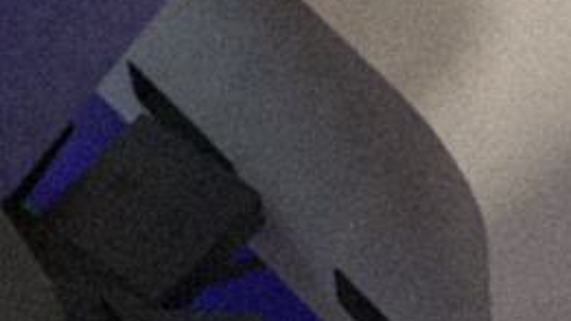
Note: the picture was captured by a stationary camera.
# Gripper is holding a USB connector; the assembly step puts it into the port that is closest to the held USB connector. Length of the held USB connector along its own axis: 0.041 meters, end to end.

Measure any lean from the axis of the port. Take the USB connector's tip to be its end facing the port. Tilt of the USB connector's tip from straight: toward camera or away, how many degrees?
Away, 4°
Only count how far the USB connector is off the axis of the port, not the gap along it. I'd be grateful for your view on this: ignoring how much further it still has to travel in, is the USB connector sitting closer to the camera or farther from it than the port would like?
closer
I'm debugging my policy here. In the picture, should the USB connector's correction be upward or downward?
Upward
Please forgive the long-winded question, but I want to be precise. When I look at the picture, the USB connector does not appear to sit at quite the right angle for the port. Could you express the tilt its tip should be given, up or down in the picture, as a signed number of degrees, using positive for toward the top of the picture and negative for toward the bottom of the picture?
-9°
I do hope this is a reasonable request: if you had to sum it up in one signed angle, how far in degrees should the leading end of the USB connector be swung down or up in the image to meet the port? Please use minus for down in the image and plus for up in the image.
-9°
